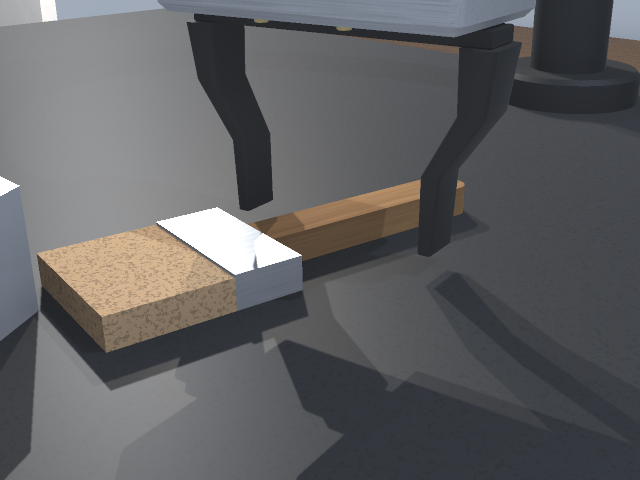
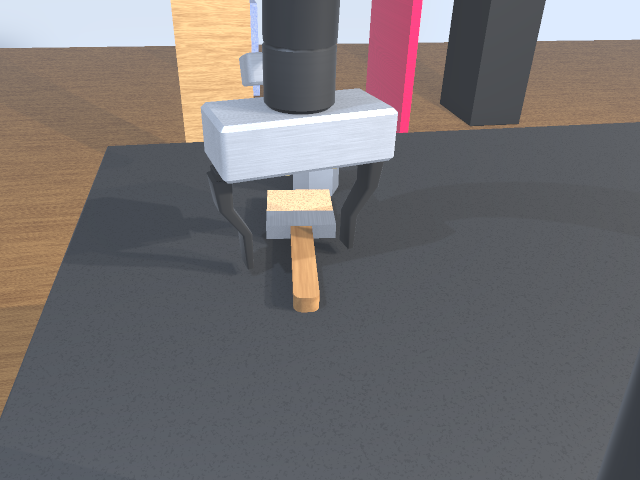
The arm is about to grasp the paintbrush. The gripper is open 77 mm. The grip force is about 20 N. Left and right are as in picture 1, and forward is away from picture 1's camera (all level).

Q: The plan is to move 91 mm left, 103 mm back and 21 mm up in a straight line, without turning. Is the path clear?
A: No.
